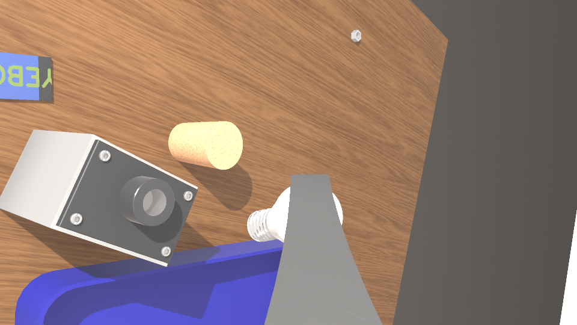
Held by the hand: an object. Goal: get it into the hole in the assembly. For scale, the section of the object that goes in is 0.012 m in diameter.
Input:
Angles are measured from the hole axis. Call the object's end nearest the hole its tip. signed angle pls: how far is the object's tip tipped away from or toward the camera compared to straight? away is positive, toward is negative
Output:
+8°
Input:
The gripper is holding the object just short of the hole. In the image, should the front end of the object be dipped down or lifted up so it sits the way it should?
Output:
up
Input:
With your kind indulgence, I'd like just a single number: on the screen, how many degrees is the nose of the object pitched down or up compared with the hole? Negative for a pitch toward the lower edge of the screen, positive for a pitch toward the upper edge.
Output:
-15°
